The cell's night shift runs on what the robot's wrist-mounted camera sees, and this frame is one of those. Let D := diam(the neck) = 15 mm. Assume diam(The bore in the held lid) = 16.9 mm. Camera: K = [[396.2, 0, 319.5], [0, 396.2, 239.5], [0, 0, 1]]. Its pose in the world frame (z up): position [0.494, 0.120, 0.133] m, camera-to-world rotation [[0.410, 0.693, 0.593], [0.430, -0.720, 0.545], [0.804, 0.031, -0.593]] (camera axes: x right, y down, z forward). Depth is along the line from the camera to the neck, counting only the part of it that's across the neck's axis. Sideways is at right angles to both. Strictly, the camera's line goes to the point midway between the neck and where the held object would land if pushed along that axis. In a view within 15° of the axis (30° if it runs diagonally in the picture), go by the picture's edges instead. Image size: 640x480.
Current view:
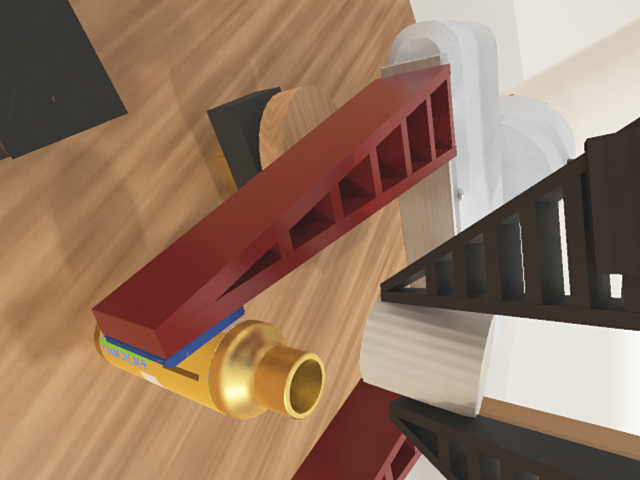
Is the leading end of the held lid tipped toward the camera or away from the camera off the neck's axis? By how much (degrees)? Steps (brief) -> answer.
Leading end at (378, 336)
20 mm back along its center line: (473, 362)
If it were straight, that would be at (471, 354)
The difference has a component of 4.6 px away from the camera
At about 1.47 px/mm, that's 4.6 / 1.47 = 3.1 mm
Its back end leans asin(3.1 / 20) = 9° that way, so its leading end points toward the camera
So: toward, 9°

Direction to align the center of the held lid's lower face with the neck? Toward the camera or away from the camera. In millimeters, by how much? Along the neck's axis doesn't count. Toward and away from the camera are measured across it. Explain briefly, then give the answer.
Leading end at (378, 336), neck at (306, 385)
Gap along the axis ≈ 14.4 mm
Pushed straight on, it lands at (325, 325)
Its miss has a component of 4.9 px away from the camera
Scale that way ≈ 2.4 px/mm
Offset = 4.9 / 2.4 = 2.0 mm
So: toward, 2.0 mm

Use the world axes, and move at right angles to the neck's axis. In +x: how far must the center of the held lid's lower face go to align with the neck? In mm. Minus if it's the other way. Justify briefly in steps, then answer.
Move down in the image ≈ 14.4 mm, along [0.39, -0.92, 0.00]
Move away from the camera ≈ -2.0 mm, along [0.92, 0.39, 0.00]
x: 14.4 × 0.39 + -2.0 × 0.92 = 3.8 mm
So: 3.8

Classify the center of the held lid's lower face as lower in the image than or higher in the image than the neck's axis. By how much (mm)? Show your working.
Leading end at (378, 336), neck at (306, 385)
Gap along the axis ≈ 14.4 mm
Pushed straight on, it lands at (325, 325)
Its miss has a component of 62.9 px up in the image
Scale that way ≈ 4.38 px/mm
Offset = 62.9 / 4.38 = 14.4 mm
So: higher, 14.4 mm

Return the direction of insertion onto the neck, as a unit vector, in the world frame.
[0.00, 0.00, -1.00]

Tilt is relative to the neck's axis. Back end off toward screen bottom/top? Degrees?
Toward screen bottom, 3°

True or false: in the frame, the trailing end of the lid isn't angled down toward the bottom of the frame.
False

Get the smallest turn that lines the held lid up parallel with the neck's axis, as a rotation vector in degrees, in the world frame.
[0, -10, 0]

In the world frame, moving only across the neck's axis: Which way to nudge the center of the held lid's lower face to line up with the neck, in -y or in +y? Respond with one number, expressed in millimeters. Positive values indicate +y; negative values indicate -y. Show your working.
Move down in the image ≈ 14.4 mm, along [0.39, -0.92, 0.00]
Move away from the camera ≈ -2.0 mm, along [0.92, 0.39, 0.00]
y: 14.4 × -0.92 + -2.0 × 0.39 = -14.0 mm
So: -14.0

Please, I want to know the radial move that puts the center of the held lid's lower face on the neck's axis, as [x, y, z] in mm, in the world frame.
[3.7, -14.0, 0.0]
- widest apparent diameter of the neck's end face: 69 px
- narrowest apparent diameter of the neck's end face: 37 px
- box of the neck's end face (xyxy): [285, 353, 325, 420]
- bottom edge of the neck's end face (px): (298, 420)
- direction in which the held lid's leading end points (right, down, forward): [-0.86, -0.14, 0.48]
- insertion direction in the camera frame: [-0.80, -0.03, 0.59]
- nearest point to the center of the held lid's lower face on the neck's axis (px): (360, 403)
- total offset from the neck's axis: 14.5 mm
